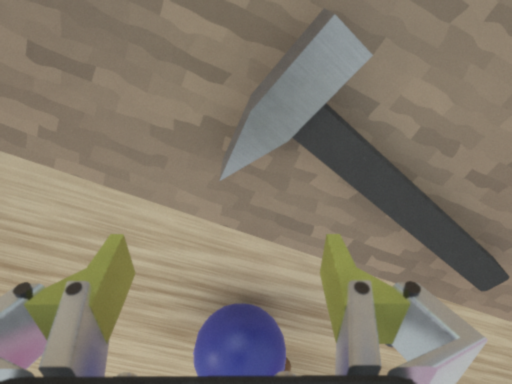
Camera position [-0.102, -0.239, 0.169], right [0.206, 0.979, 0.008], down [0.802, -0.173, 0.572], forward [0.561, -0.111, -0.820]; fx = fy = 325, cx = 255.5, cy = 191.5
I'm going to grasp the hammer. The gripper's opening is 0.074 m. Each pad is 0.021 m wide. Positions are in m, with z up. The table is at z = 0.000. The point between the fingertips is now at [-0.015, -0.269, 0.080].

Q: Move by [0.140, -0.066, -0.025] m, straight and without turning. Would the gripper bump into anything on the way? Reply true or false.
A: true
